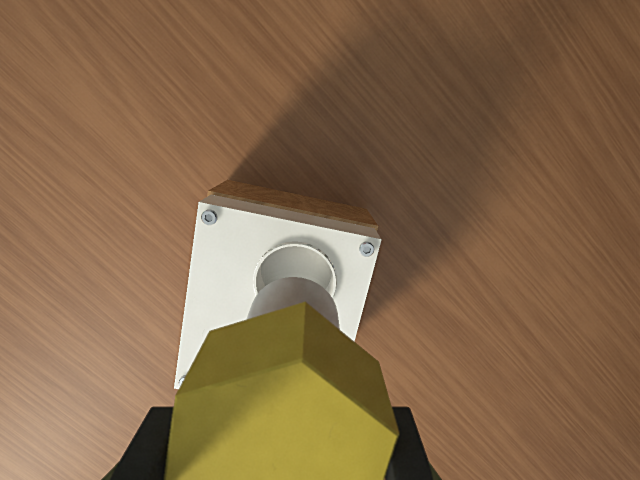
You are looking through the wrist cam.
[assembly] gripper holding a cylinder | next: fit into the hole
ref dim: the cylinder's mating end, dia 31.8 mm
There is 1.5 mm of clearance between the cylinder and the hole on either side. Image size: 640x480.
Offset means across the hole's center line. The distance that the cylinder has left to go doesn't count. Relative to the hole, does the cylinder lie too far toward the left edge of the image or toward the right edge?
It lies too far toward the right edge.
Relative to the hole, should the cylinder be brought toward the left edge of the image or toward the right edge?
It should be brought toward the left edge.
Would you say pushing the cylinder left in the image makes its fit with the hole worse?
No
